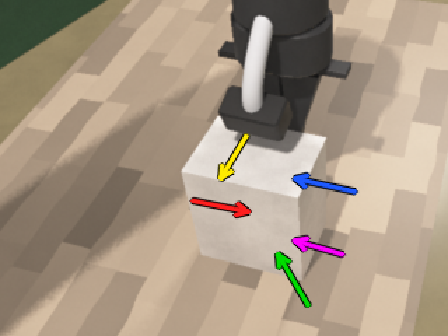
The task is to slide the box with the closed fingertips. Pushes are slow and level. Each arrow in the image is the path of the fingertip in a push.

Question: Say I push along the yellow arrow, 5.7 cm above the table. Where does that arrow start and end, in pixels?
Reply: From [246, 135] to [221, 178]

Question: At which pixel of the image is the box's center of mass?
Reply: [260, 199]

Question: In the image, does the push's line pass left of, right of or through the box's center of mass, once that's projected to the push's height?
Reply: Left of it

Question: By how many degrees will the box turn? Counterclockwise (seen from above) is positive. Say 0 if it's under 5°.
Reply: 24
